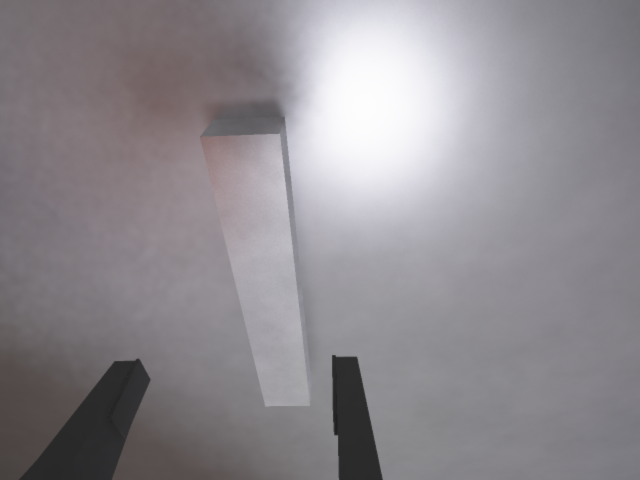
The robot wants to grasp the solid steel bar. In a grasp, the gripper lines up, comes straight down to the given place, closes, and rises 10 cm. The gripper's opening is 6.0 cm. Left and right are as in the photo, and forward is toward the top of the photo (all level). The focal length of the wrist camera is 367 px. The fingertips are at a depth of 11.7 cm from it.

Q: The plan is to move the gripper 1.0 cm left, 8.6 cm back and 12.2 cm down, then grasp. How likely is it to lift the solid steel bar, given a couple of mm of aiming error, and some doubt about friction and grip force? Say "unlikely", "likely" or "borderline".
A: borderline
